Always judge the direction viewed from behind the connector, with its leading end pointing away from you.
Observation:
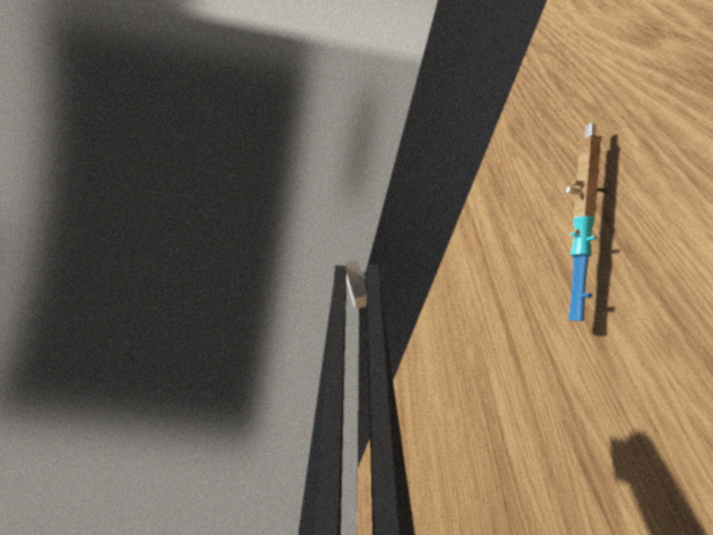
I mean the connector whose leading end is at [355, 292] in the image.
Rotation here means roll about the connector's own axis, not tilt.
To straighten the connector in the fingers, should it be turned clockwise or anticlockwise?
Clockwise
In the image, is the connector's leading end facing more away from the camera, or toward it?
Away
